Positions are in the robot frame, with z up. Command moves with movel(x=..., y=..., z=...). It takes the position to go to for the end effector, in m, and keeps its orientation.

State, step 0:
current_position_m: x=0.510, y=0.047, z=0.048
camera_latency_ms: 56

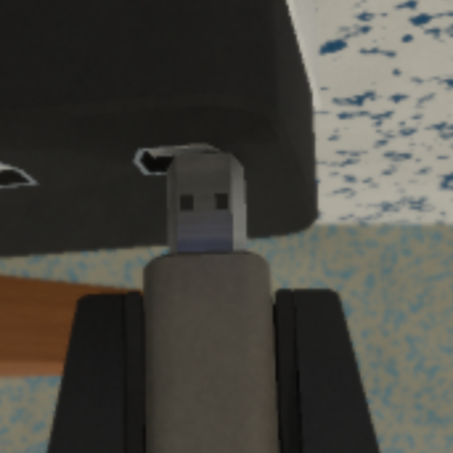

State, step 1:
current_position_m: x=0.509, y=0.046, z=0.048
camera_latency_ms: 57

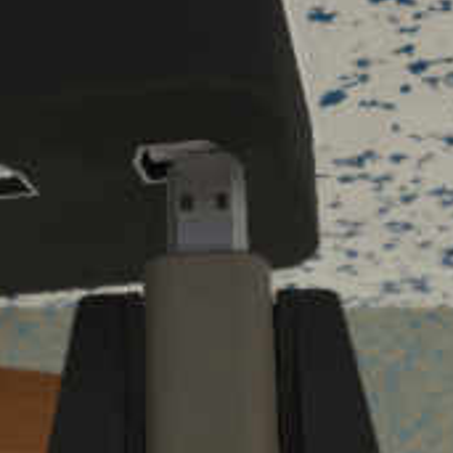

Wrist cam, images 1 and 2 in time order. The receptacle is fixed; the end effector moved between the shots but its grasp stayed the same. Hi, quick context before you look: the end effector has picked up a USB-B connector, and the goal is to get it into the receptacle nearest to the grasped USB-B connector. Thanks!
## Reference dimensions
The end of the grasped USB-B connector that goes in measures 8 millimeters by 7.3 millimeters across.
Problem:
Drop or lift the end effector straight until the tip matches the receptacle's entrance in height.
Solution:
movel(x=0.509, y=0.046, z=0.047)
